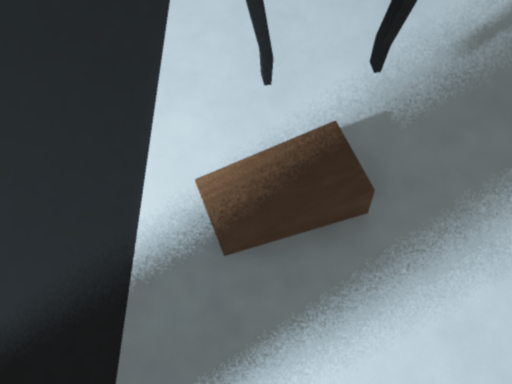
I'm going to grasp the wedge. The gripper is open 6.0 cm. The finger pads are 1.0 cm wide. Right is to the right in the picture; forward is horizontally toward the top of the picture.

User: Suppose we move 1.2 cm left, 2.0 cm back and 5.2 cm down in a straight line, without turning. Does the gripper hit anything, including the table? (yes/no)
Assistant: no
